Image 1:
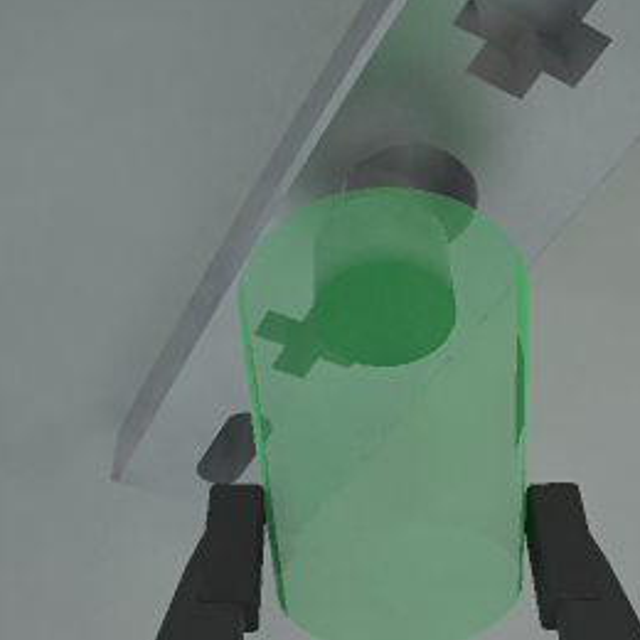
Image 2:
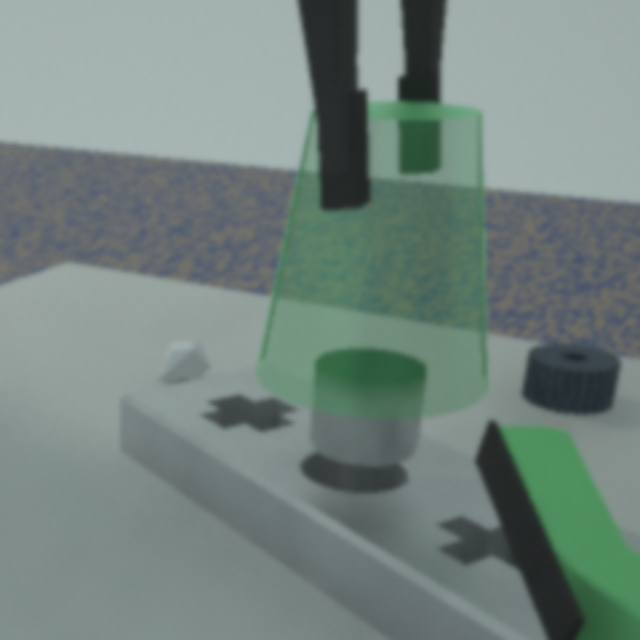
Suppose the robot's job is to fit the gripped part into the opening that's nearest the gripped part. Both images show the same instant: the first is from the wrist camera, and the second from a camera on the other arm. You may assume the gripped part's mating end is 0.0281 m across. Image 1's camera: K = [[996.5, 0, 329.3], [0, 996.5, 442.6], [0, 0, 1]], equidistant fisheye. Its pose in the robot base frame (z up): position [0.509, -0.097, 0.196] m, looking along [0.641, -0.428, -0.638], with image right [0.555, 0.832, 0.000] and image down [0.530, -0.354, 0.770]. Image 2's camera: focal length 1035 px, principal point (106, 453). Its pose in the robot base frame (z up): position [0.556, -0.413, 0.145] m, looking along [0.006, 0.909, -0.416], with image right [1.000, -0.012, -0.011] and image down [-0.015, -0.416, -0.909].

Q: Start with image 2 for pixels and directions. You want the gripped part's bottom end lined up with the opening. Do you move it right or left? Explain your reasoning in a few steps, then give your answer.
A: Tip at (362, 445), opening at (354, 468)
Gap along the axis ≈ 10.7 mm
Pushed straight in, it lands at (359, 481)
Its miss has a component of 6.0 px right
Scale that way ≈ 3.77 px/mm
Offset = 6.0 / 3.77 = 1.6 mm
=> left
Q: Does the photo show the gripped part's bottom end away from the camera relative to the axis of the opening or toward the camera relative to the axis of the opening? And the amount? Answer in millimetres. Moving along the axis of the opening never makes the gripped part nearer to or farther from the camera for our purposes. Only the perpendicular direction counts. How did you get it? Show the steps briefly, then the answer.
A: Image 2: tip at (362, 445), opening at (354, 468)
Image 1: tip at (380, 245), opening at (409, 201)
Let g be the gap along the axis, d the offset away from image 2's camera, and s the offset to the right in image 2
s ≈ 1.6 mm
In image 2 it looks 6.5 mm out along the axis: 0.91 g + 0.42 d = 6.5
In image 1 it looks -7.1 mm across the axis (right is positive): 0.98 d + 0.19 s = -7.1
Solving: g = 10.6 mm, d = -7.6 mm
=> toward, 7.6 mm
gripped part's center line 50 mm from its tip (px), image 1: (391, 423)
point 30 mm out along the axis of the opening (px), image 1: (418, 292)
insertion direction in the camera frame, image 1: [0.00, -0.77, 0.64]
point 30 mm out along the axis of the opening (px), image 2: (364, 366)
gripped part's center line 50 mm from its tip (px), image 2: (380, 259)
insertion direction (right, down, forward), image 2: [0.01, 0.91, 0.42]
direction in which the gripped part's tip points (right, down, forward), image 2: [0.01, 0.91, 0.41]
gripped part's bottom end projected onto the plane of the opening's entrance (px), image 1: (378, 214)
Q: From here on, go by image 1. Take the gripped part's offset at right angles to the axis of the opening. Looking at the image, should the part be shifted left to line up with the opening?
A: No
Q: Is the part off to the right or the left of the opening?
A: It's off to the left.
